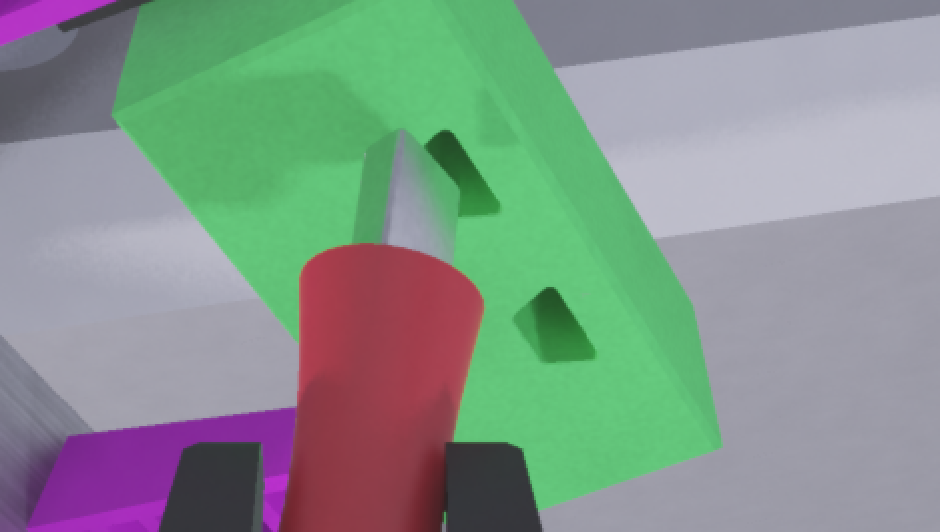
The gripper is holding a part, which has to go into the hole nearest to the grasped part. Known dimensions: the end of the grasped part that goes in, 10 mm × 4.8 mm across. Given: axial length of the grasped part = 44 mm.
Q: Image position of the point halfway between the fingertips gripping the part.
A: (353, 463)
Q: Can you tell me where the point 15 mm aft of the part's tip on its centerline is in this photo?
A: (387, 328)
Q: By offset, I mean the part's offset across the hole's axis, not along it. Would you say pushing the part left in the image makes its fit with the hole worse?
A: Yes
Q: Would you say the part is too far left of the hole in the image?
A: Yes
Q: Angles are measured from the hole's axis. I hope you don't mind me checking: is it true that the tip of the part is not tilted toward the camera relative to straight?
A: No
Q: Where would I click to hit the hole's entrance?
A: (450, 181)
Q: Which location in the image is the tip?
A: (408, 164)
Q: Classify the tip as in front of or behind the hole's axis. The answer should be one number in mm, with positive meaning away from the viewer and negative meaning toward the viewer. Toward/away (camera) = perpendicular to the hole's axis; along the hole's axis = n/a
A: -5.6
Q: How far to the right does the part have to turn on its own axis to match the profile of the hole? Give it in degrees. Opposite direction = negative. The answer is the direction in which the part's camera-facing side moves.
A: -0.1
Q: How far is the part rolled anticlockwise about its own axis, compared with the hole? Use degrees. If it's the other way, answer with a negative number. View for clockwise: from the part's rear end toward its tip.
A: -0.1
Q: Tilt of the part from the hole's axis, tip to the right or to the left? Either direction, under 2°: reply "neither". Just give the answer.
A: Right
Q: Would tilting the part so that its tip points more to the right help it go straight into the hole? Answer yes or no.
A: no
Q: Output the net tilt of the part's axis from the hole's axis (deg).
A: 18.1°
